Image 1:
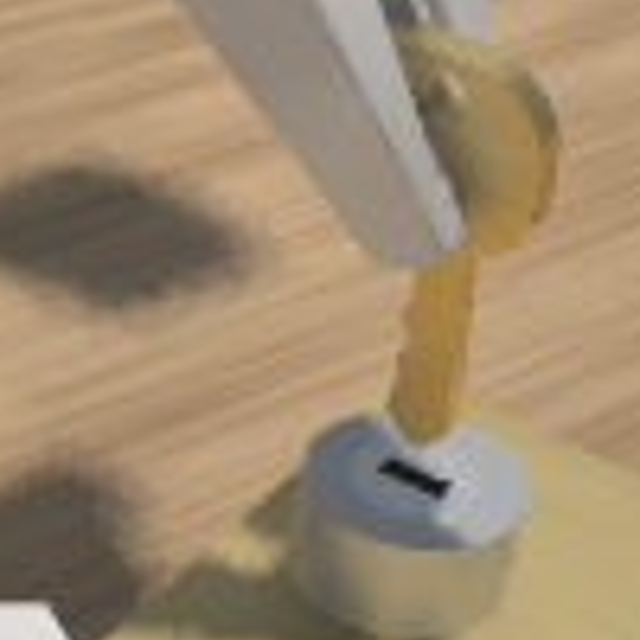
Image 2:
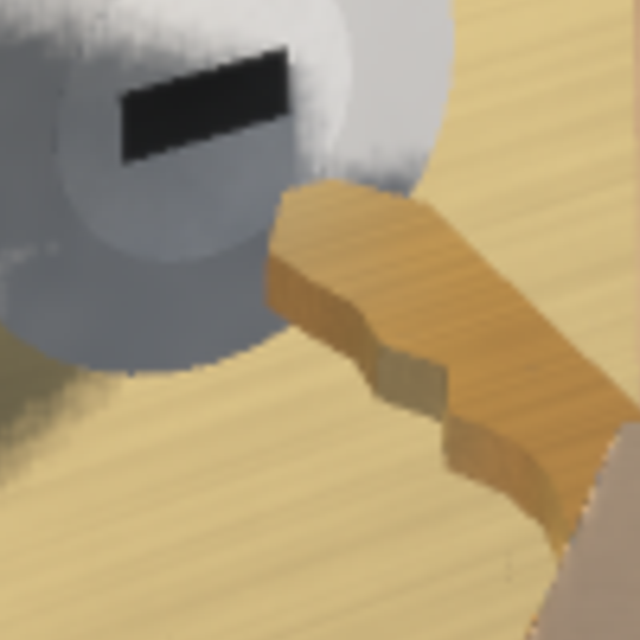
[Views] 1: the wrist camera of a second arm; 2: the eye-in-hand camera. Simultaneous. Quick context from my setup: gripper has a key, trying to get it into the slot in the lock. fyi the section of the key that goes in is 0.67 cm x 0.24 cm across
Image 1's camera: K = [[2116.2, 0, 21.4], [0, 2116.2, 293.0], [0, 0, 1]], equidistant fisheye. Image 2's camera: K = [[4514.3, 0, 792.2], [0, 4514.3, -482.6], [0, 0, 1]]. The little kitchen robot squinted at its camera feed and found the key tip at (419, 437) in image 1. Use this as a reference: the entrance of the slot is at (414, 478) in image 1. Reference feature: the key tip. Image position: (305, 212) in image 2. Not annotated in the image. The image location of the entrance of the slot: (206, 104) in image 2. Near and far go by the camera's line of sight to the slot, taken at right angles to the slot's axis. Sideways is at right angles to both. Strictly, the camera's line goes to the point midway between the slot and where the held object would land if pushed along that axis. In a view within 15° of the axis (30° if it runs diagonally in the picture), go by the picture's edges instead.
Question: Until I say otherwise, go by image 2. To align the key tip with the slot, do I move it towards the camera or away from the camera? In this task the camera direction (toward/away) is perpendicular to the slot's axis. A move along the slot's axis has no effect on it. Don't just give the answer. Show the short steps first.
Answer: Image 2: tip at (305, 212), slot at (206, 104)
Image 1: tip at (419, 437), slot at (414, 478)
Let g be the gap along the axis, d the offset away from image 2's camera, and s the offset downward in image 2
s ≈ 1.0 mm
In image 2 it looks 5.4 mm out along the axis: 0.6 g + 0.8 d = 5.4
In image 1 it looks 3.8 mm out along the axis: 0.81 g - 0.55 d - 0.22 s = 3.8
Solving: g = 6.3 mm, d = 2.0 mm
Answer: towards
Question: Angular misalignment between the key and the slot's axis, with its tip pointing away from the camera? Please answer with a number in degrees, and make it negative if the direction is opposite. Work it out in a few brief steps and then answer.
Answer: Tip at (305, 212)
10 mm back along its center line: (445, 353)
If it were straight, that would be at (447, 318)
The difference has a component of 21.4 px away from the camera
At about 21.23 px/mm, that's 21.4 / 21.23 = 1.0 mm
Its back end leans asin(1.0 / 10) = 6° that way, so its tip points towards the camera
Answer: -6
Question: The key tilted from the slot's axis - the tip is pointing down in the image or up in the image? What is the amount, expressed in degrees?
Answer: up, 6°
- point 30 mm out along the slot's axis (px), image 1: (463, 208)
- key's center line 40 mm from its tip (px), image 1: (453, 79)
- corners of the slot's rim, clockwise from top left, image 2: (118, 93), (288, 44), (291, 114), (122, 164)
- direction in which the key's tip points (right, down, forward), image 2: [-0.58, -0.39, 0.72]
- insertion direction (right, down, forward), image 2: [-0.59, -0.26, 0.77]
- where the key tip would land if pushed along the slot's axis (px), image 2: (222, 149)
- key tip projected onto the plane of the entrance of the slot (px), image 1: (409, 490)
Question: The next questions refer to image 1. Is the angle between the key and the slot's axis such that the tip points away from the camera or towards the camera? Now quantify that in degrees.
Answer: away, 8°
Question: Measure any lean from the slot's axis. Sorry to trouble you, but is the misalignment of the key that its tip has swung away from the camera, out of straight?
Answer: Yes
